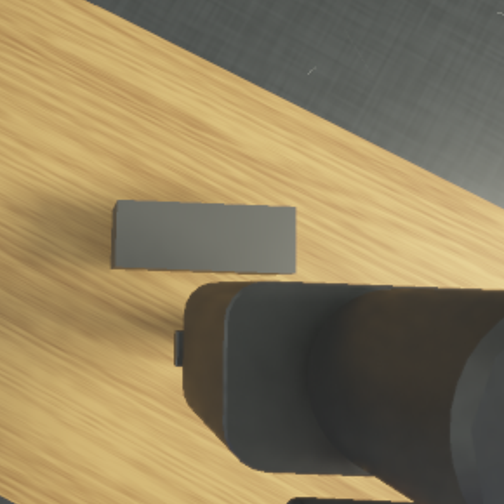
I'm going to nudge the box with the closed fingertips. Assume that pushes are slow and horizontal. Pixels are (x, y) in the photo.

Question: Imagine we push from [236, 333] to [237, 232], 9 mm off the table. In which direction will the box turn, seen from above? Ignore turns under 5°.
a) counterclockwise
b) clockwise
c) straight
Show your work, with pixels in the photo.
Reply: In the photo, it goes mostly up.
The center of mass is at [197, 239]. Projected to the push's height, it's at [193, 241].
The push's line passes right of the center of mass.
Pushing up, right of the center of mass, turns it counterclockwise.
Answer: a
